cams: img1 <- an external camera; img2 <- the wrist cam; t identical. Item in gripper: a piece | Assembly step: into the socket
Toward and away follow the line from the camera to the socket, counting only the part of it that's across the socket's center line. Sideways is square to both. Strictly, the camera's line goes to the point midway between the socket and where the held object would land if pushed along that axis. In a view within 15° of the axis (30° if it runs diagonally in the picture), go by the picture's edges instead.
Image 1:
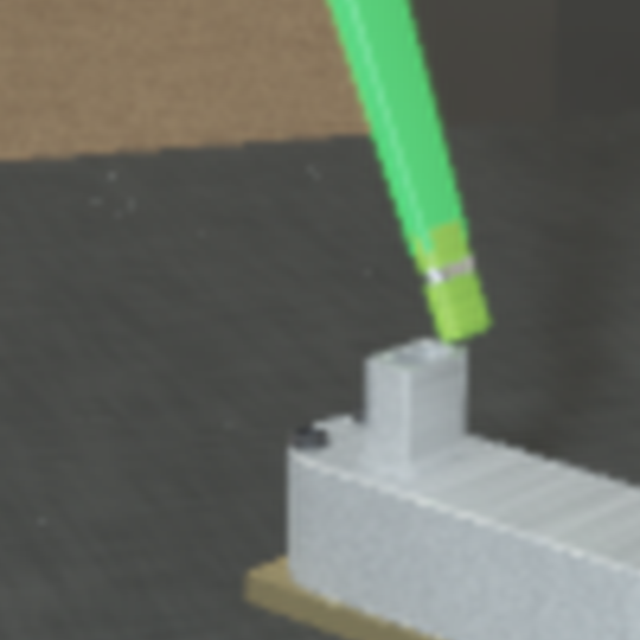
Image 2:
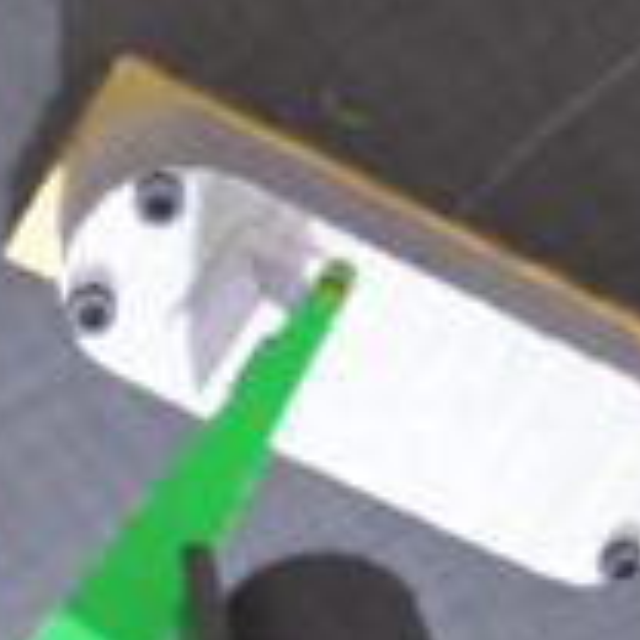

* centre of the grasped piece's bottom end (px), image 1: (466, 333)
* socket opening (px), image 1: (418, 355)
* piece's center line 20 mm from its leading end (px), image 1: (427, 200)
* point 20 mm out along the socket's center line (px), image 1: (420, 219)
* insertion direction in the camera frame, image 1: [-0.02, 0.91, 0.41]
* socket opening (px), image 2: (263, 374)
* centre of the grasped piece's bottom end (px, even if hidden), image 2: (326, 296)
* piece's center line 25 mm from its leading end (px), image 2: (273, 377)
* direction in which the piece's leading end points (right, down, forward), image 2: [0.35, -0.28, 0.90]
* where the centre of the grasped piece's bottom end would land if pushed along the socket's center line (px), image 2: (324, 292)
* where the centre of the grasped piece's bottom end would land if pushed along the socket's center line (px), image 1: (466, 340)

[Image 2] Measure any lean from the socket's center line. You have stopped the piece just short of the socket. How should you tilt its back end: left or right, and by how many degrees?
Right, 16°

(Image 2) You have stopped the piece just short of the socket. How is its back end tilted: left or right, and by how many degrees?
Left, 16°

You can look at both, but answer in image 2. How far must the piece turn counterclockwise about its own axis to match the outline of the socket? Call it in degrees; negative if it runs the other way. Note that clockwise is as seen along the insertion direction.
1

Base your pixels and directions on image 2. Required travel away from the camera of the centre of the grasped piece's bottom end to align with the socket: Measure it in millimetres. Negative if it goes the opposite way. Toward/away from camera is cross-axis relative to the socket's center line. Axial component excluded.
6.4

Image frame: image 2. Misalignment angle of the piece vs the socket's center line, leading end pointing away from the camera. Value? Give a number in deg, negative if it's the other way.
16

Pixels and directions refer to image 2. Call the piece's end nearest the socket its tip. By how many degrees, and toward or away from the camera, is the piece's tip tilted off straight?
16 degrees, away from the camera.
